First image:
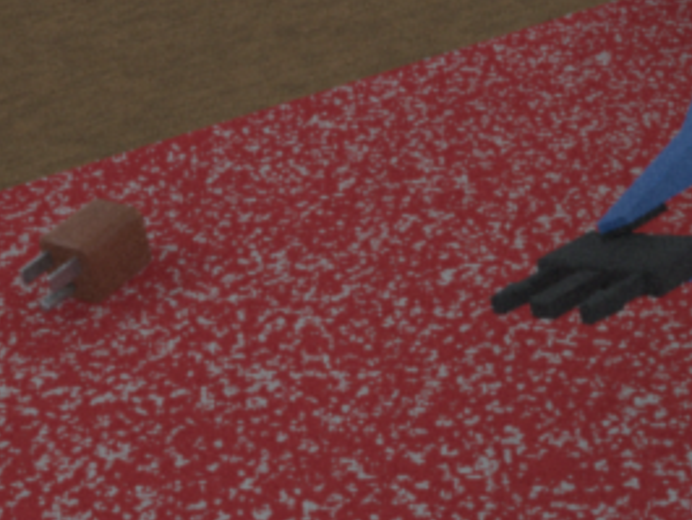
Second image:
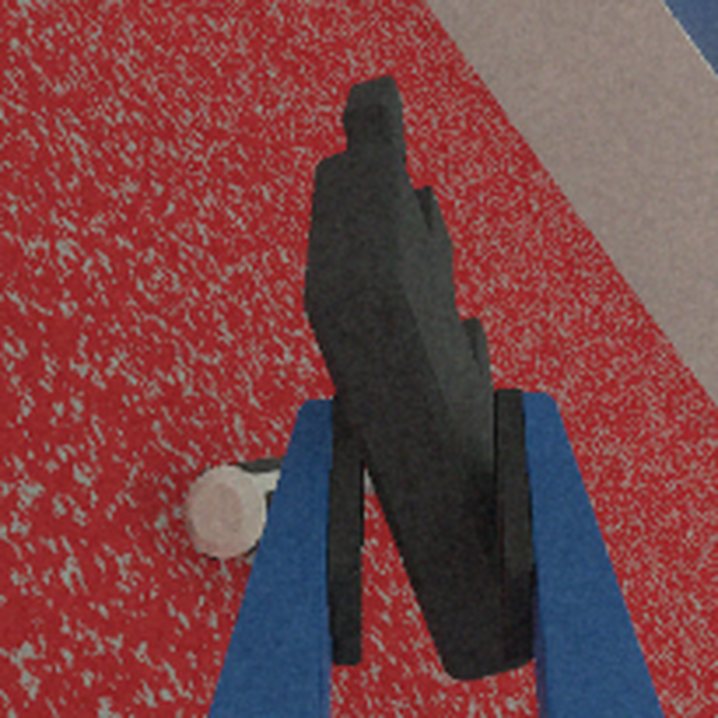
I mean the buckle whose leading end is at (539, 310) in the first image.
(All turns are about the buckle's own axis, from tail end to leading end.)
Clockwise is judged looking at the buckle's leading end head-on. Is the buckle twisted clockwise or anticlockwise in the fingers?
Clockwise
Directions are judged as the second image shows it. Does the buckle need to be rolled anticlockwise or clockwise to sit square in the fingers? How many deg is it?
Clockwise, 17 degrees
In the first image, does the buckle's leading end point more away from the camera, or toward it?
Toward
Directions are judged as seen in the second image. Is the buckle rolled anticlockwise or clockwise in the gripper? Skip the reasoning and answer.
Anticlockwise
